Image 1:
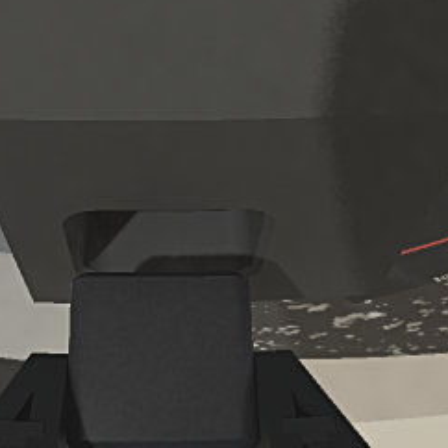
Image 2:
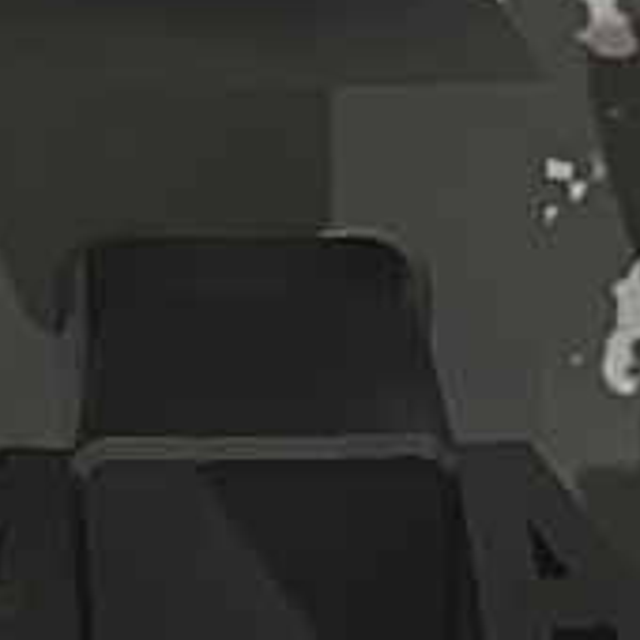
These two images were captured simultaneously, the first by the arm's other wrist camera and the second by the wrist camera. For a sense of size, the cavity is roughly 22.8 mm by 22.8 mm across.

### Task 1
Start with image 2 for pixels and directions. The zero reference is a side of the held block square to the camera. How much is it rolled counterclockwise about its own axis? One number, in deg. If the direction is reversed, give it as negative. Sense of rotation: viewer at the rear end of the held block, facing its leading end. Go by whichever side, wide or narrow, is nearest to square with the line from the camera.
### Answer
-0.1
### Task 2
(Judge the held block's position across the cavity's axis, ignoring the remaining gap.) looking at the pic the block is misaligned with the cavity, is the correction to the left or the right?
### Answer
to the left
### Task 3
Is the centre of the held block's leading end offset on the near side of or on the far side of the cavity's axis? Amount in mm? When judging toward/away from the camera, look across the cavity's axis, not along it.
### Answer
0 mm
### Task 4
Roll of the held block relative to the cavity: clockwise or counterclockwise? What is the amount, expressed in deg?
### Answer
0.0°
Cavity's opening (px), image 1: (168, 250)
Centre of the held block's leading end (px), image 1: (160, 297)
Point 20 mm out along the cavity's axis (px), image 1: (172, 405)
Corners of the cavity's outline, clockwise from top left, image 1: (68, 213), (269, 211), (251, 278), (85, 280)
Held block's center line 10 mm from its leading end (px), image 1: (161, 375)
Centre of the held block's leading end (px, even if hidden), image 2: (263, 433)
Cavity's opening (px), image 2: (245, 396)
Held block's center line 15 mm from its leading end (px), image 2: (266, 553)
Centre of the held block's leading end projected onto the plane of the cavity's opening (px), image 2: (262, 392)
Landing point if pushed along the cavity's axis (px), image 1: (159, 251)
